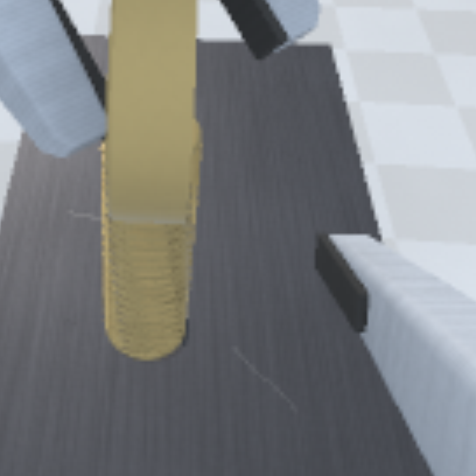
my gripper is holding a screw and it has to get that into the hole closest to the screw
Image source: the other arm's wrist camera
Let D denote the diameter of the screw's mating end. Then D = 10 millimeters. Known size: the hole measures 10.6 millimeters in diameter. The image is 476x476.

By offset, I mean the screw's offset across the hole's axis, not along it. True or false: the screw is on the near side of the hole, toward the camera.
True
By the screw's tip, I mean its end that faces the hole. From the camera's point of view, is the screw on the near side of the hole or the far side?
The near side.
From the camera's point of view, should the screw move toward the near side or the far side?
Toward the far side.
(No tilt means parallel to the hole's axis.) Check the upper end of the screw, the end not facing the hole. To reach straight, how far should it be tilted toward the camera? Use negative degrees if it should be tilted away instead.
-4°
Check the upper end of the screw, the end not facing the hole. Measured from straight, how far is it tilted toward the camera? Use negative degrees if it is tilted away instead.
4°
